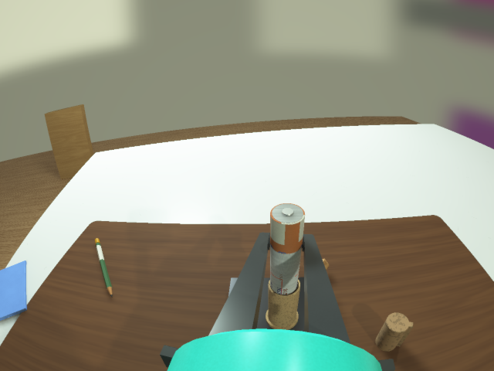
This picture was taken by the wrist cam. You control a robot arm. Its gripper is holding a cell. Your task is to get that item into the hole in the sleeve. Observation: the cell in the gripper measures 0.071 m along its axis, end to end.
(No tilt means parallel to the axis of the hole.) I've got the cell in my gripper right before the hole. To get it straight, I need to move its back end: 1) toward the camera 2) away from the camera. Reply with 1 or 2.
2
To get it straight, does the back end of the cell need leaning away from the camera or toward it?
Away from the camera
